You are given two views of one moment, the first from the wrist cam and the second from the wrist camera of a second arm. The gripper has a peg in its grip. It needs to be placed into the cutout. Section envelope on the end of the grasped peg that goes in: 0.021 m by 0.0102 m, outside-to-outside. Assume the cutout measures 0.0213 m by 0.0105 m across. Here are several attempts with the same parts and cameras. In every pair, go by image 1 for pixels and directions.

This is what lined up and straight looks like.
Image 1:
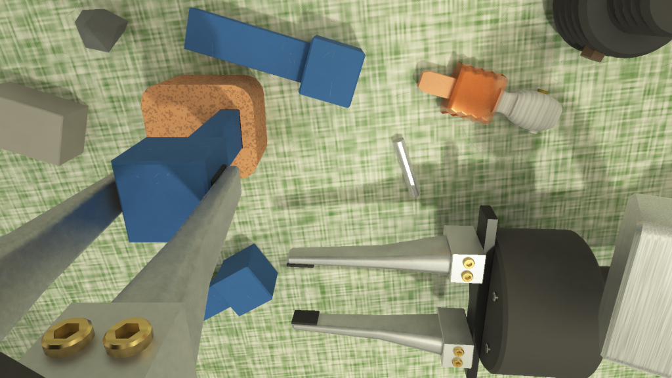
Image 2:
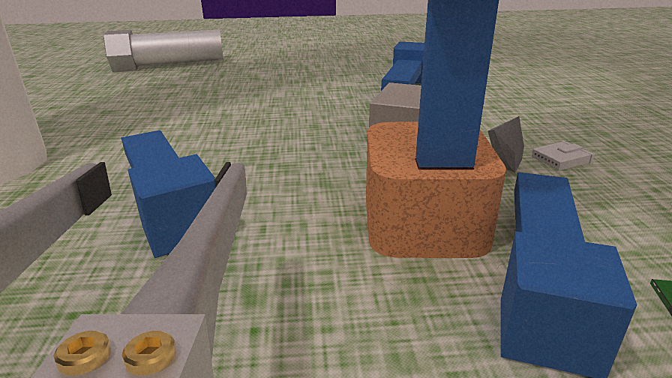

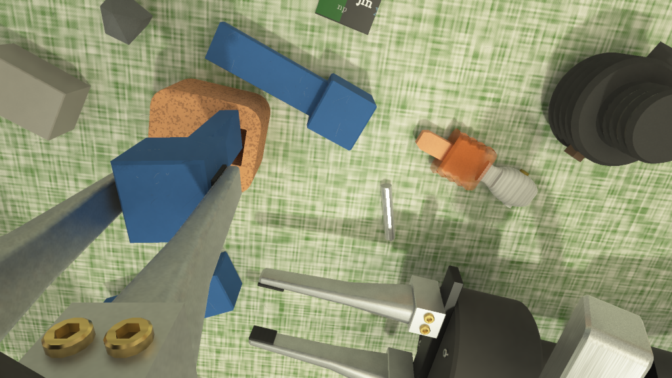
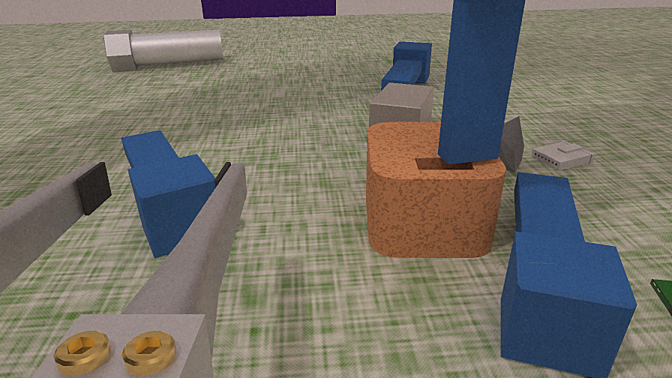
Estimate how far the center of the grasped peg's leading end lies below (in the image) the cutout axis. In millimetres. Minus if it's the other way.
-9.8
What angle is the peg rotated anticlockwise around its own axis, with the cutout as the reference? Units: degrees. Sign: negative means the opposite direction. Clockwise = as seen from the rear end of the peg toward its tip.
14
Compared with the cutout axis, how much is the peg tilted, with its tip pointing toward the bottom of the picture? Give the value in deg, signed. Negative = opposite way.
0

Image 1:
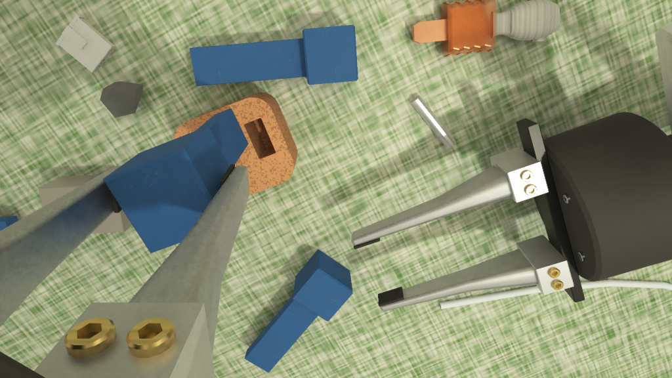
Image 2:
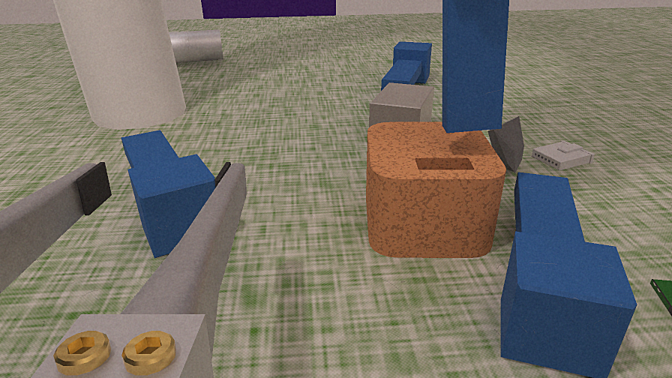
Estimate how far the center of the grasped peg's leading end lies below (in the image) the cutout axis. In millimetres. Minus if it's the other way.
-7.1
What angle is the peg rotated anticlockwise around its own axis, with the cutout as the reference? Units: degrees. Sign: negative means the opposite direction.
0
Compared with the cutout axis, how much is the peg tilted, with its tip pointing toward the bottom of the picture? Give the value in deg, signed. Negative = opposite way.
-6

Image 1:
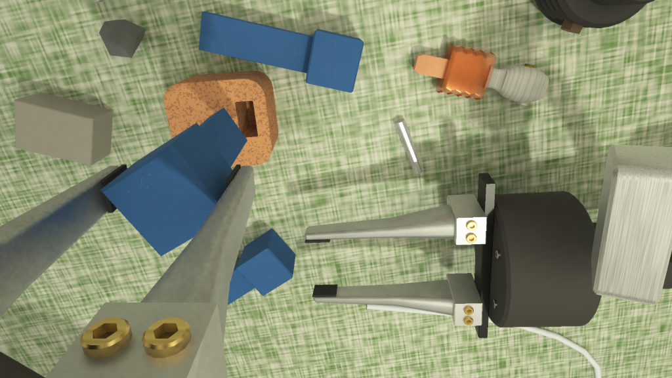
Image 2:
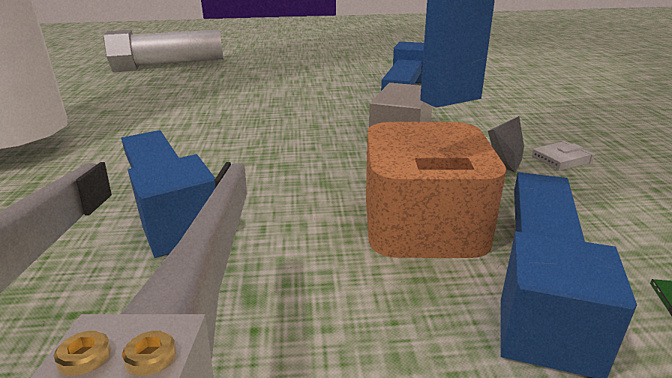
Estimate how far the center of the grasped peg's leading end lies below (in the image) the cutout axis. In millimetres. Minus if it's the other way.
-0.7
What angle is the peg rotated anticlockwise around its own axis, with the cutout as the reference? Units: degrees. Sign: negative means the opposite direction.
27
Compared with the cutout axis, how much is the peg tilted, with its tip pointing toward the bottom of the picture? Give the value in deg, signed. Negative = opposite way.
0

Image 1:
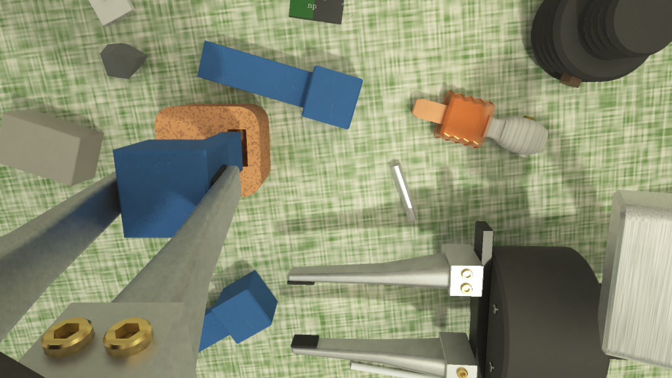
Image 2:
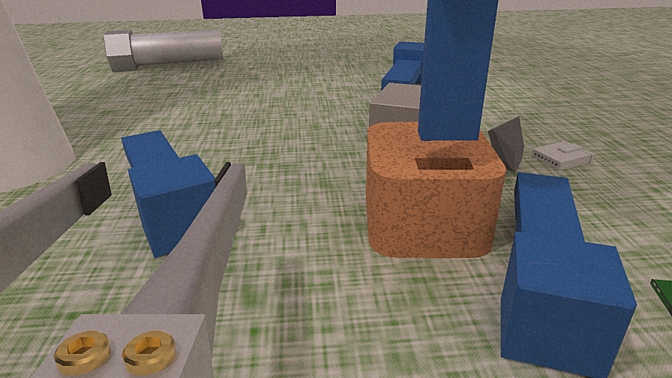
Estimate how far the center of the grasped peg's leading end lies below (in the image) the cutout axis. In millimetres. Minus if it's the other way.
0.0
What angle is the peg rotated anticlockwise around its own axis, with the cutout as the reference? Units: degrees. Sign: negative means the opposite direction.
0
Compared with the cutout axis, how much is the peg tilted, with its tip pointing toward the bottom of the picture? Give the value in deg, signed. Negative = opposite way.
0
